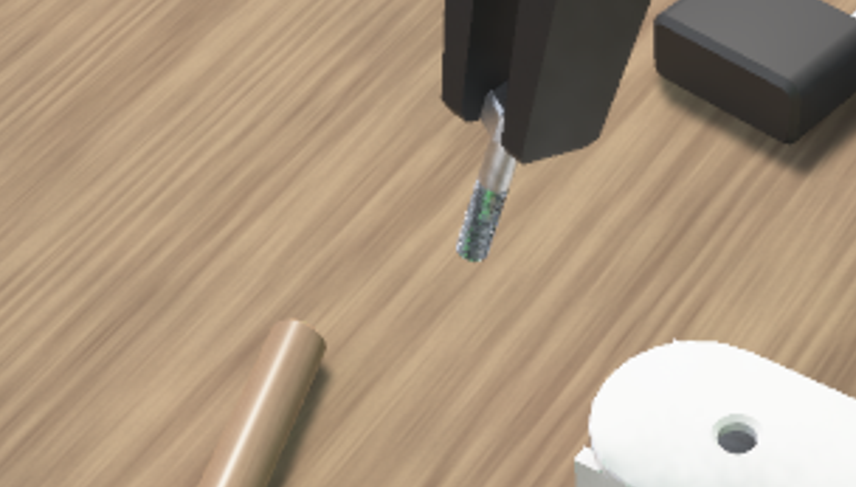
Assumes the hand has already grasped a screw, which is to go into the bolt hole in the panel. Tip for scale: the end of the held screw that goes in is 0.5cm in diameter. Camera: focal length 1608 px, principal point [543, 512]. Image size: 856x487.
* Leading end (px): [471, 251]
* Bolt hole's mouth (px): [737, 434]
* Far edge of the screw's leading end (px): [471, 239]
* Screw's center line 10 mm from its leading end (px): [486, 203]
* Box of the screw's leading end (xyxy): [455, 239, 487, 263]
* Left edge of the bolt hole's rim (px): [717, 435]
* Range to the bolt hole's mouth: 25.2 cm
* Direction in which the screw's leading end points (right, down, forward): [-0.25, 0.56, 0.79]
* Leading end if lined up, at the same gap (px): [743, 321]
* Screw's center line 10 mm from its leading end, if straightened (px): [464, 201]
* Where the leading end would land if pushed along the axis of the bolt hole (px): [487, 364]
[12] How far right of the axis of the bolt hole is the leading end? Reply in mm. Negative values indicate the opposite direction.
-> -39.1
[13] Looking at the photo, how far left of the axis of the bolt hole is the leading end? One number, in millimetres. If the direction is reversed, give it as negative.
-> 39.1
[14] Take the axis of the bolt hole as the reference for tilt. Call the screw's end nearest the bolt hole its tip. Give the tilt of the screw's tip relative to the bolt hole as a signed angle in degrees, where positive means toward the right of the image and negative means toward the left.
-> -18.5°
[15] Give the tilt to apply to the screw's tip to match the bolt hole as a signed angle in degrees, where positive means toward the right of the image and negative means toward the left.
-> +18.5°
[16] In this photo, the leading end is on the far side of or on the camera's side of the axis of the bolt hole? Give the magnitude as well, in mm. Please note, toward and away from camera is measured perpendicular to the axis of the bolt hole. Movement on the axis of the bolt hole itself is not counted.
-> 17.2 mm to the far side
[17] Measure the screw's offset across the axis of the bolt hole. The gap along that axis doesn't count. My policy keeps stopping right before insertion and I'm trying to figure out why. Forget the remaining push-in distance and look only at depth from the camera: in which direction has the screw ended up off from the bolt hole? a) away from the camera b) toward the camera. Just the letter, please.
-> a
